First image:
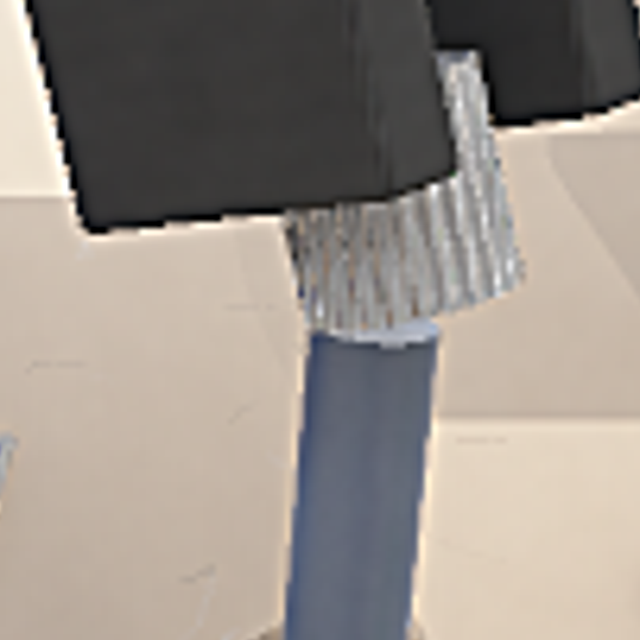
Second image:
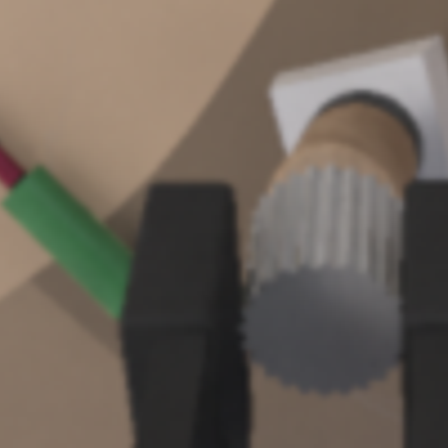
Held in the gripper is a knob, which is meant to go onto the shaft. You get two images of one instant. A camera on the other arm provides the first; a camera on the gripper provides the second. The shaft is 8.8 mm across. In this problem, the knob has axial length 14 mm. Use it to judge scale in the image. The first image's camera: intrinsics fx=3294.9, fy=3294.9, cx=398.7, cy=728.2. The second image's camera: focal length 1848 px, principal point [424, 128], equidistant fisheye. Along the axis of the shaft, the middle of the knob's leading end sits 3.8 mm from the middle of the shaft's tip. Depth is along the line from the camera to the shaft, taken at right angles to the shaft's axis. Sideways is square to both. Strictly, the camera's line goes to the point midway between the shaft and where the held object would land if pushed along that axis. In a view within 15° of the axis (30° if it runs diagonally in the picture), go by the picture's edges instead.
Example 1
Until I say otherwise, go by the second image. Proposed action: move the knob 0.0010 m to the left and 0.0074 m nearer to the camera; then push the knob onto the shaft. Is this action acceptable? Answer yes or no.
No. That move goes the wrong way. Swing the knob's rear end 13° to the left and 14° nearer to the camera, pivoting on its leading end. Shift the knob 0.0010 m to the left and 0.0074 m further from the camera. Then slide it straight on.
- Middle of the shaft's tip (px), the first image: [374, 323]
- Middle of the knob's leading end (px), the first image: [415, 302]
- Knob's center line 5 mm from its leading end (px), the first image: [398, 226]
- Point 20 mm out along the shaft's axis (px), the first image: [402, 24]
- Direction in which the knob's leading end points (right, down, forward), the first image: [0.22, 0.93, 0.29]
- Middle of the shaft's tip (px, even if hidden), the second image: [293, 281]
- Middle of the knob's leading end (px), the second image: [331, 231]
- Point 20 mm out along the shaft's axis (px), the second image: [253, 357]
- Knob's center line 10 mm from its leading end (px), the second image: [327, 298]
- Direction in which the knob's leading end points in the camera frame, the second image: [0.00, -0.53, 0.85]
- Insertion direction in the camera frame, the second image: [0.10, -0.24, 0.97]
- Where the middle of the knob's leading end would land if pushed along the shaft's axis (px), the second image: [337, 219]
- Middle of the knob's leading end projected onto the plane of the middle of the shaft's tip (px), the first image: [410, 358]
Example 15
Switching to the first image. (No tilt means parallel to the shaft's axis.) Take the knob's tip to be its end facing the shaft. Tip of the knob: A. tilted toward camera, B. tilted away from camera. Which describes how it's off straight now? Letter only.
A
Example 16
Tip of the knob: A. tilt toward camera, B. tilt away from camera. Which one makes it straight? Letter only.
B
